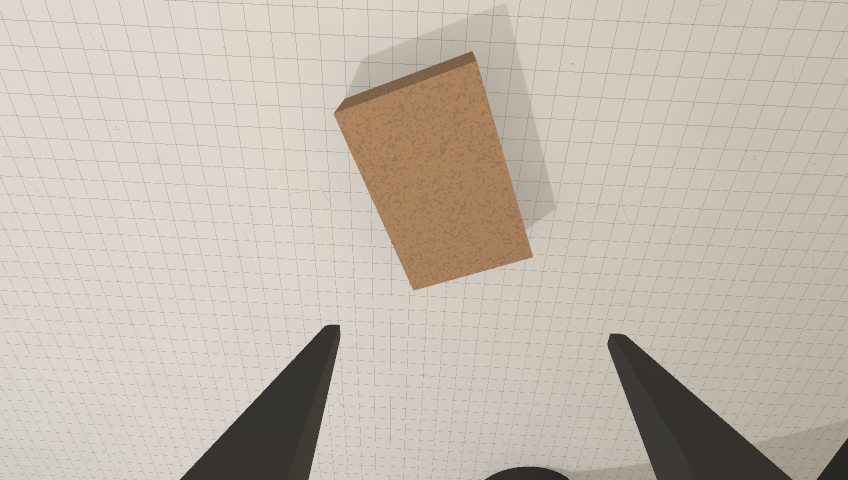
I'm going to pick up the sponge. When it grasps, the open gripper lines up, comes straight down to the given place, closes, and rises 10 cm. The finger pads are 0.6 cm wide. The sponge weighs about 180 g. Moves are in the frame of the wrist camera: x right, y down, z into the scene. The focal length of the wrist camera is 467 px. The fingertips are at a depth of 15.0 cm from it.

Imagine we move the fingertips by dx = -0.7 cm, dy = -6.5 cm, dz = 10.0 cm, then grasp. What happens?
It's held firmly, and lifts cleanly.

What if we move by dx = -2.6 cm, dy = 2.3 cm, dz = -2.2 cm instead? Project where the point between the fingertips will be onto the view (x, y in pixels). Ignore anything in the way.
(387, 435)

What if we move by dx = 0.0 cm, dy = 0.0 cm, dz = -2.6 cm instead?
(484, 354)

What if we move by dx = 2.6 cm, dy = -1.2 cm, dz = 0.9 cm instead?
(548, 294)

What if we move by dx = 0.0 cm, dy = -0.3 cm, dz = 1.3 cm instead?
(470, 317)
